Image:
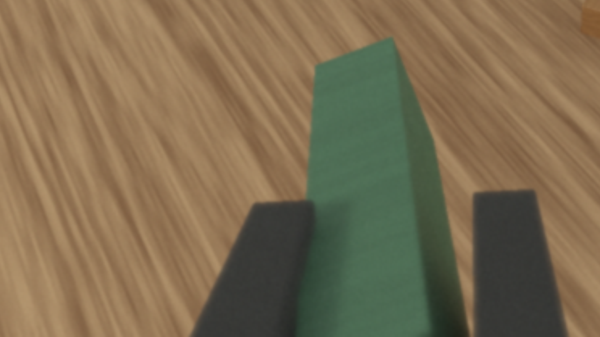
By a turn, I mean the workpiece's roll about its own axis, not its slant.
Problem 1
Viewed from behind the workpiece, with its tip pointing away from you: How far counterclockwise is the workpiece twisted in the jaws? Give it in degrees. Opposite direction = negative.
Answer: 16.2
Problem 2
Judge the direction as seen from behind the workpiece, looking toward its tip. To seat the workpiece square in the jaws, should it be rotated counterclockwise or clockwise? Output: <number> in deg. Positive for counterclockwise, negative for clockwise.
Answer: -16.2
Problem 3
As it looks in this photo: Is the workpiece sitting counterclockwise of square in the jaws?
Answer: Yes
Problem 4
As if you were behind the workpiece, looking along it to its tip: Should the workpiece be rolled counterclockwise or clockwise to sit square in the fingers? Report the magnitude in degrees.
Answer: Clockwise, 16.2 degrees
